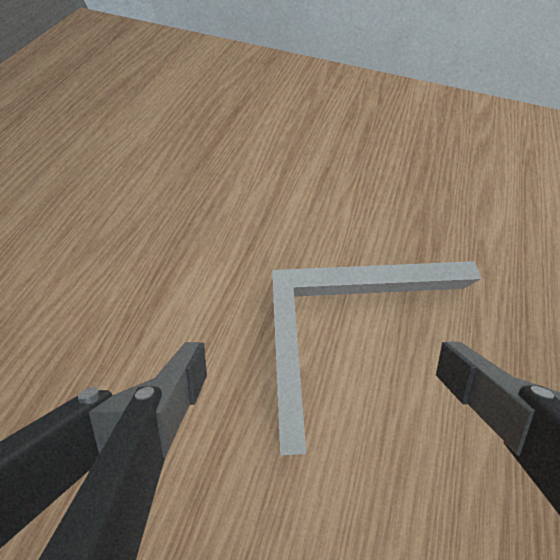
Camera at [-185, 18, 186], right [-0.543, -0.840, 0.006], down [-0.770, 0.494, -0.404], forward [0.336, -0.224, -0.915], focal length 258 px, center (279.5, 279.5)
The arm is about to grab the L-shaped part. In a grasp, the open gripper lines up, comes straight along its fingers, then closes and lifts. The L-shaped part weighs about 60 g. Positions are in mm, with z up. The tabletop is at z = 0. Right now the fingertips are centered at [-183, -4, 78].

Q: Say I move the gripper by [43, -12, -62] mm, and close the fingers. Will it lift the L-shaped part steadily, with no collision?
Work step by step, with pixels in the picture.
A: Open fingertips: [216, 306] and [352, 306]
Their height above the table: 15 mm
Way in: clear.
The fingers overlap it by 12 mm from their tips.
Width at the pads: 14 mm
Once gripped, the pads press on it head-on.
Weight: about 60 g
Center of mass: [340, 310]
The pads can hold that.
Answer: Yes

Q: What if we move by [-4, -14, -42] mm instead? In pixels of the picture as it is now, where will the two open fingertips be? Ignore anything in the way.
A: [251, 360] and [418, 360]

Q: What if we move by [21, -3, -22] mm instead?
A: [203, 326] and [386, 325]

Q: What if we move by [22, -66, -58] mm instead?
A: [298, 287] and [433, 287]

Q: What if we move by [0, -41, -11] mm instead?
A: [288, 314] and [484, 313]

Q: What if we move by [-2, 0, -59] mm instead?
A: [232, 373] and [385, 373]

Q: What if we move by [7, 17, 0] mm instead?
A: [159, 368] and [395, 368]

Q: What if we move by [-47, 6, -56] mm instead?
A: [262, 455] and [437, 454]

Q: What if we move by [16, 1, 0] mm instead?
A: [187, 326] and [408, 325]
